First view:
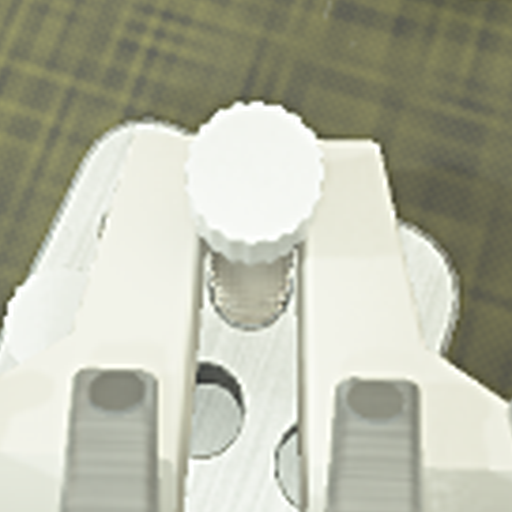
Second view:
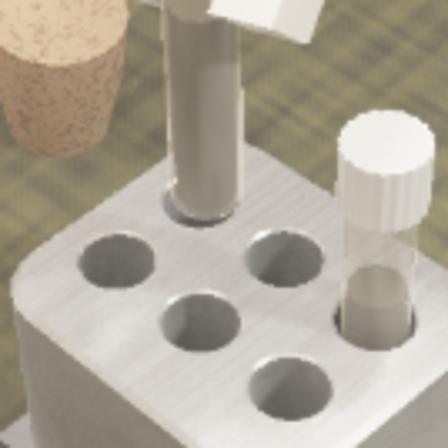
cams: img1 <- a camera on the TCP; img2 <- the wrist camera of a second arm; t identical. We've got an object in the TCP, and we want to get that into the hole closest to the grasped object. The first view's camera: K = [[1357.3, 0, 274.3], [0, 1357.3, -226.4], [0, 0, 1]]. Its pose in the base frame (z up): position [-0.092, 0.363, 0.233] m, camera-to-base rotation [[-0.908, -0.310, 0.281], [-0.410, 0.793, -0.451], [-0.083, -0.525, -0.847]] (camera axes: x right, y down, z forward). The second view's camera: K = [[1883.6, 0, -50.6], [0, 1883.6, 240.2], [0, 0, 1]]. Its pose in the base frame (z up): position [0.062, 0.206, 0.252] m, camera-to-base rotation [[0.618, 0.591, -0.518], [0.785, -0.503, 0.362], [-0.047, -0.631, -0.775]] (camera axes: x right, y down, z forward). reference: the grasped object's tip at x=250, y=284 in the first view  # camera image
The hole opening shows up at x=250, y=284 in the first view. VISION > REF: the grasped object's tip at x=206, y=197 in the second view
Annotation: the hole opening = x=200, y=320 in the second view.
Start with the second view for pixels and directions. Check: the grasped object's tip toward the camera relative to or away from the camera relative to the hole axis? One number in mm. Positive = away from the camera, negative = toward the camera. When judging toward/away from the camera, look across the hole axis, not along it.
3.2

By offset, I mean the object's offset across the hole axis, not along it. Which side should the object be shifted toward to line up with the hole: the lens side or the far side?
the lens side

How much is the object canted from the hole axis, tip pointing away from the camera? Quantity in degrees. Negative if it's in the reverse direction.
0

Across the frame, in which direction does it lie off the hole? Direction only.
right

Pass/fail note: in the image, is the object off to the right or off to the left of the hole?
Off to the right
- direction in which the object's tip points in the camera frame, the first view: [-0.02, 0.49, 0.87]
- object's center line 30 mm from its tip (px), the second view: x=201, y=37
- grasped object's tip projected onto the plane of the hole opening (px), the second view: x=210, y=304
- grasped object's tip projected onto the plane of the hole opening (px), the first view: x=249, y=309
